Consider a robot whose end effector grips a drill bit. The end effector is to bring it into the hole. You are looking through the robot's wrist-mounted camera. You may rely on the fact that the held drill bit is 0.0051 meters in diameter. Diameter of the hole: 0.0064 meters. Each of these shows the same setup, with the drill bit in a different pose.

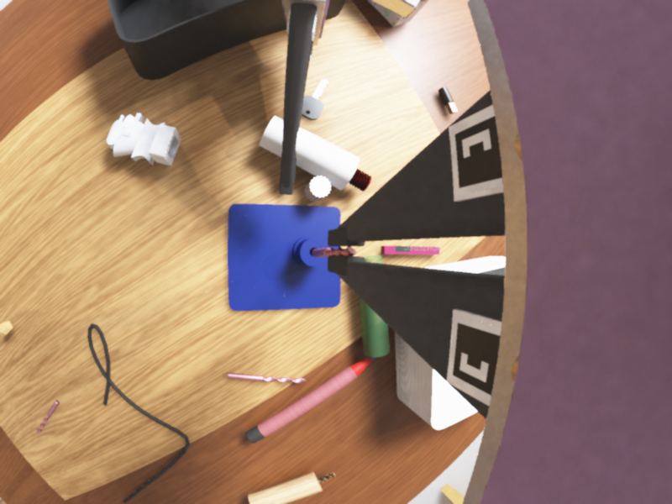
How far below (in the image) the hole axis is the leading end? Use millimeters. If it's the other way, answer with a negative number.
+0.1
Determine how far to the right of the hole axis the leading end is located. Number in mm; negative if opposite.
-4.4
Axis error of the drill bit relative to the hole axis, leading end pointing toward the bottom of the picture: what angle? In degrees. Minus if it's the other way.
+2
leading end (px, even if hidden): (315, 253)
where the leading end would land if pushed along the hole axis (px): (308, 252)
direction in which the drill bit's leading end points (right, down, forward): [-0.31, 0.02, 0.95]

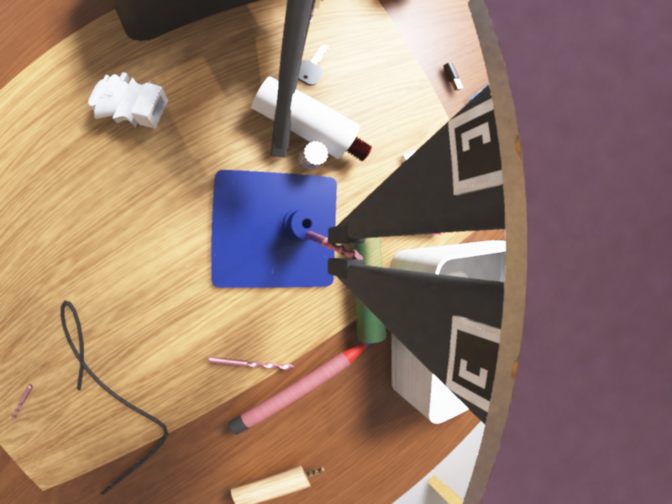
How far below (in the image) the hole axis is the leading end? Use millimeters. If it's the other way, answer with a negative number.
+7.3
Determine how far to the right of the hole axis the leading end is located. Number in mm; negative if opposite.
+0.6
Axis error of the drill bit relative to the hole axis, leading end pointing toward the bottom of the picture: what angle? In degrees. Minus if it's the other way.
-8
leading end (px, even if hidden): (308, 234)
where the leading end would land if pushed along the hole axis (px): (307, 234)
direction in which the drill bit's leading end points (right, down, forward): [-0.42, -0.20, 0.89]

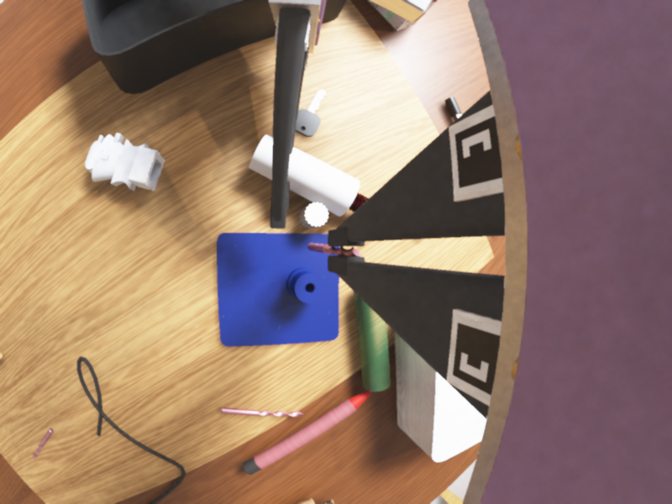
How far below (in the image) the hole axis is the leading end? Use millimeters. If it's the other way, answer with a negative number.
-28.3
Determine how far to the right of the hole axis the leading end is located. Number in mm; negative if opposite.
0.0
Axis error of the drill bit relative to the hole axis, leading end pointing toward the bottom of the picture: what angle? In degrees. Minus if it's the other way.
-2
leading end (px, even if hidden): (311, 247)
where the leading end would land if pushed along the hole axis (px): (309, 247)
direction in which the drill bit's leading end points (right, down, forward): [-0.38, -0.05, 0.92]

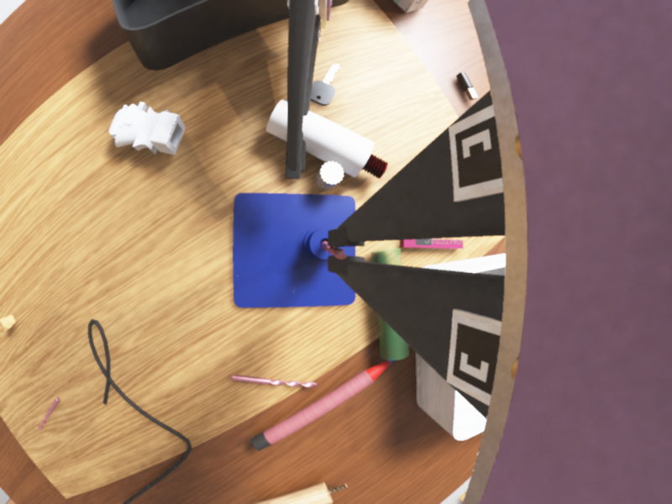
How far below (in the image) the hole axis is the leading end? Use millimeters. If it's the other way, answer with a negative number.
+1.1
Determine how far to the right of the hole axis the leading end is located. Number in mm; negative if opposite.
-0.7
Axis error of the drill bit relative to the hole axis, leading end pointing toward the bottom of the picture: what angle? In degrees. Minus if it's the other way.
-5
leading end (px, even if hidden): (324, 245)
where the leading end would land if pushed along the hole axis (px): (324, 245)
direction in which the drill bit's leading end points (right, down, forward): [-0.16, -0.09, 0.98]
